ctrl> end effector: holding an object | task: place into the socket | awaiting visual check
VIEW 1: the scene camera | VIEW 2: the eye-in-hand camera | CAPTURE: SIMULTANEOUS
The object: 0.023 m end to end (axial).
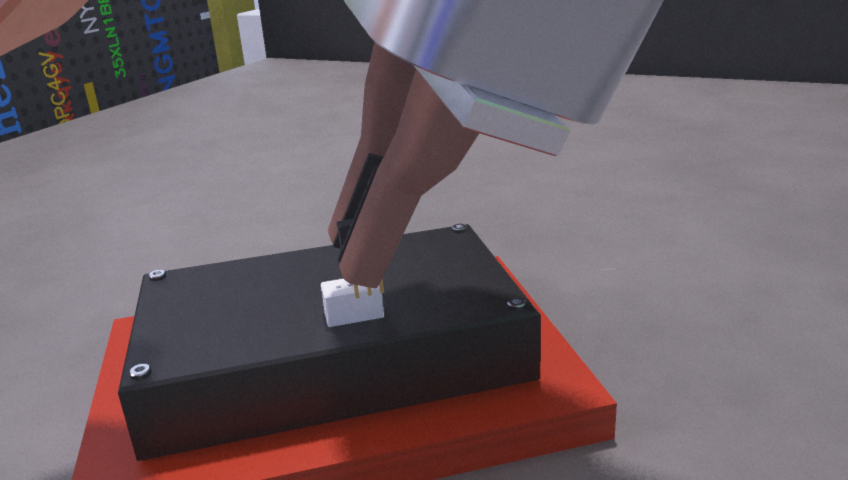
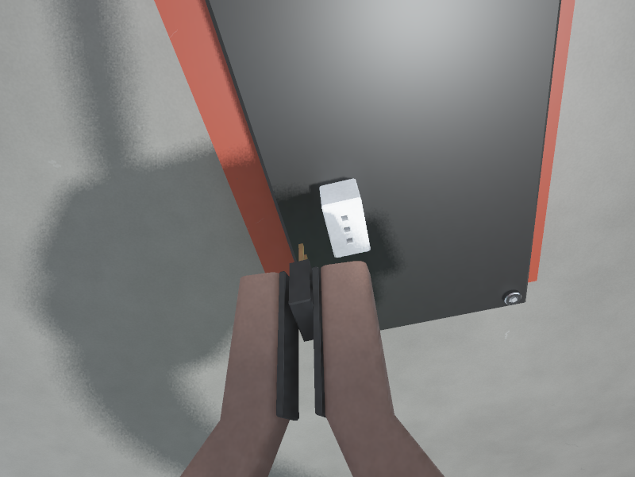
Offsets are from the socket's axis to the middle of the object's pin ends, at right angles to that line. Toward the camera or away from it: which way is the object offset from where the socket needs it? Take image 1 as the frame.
Toward

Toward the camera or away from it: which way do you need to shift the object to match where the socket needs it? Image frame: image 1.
Away

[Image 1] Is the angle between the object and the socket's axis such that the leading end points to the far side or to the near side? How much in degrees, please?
0°

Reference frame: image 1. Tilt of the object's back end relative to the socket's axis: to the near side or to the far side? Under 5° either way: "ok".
ok
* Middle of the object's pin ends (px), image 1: [369, 294]
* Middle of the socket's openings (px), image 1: [350, 284]
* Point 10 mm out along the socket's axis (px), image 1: [347, 253]
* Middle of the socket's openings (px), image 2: [347, 230]
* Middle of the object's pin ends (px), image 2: [304, 256]
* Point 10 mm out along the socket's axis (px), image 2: [352, 255]
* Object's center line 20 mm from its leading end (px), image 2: [306, 312]
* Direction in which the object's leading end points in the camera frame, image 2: [-0.05, -0.55, 0.83]
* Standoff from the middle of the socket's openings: 2 mm
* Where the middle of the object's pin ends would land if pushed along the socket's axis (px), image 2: [304, 251]
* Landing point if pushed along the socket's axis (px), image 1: [370, 301]

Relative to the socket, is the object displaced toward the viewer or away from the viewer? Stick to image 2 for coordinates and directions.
Away from the viewer

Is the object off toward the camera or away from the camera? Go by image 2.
away from the camera
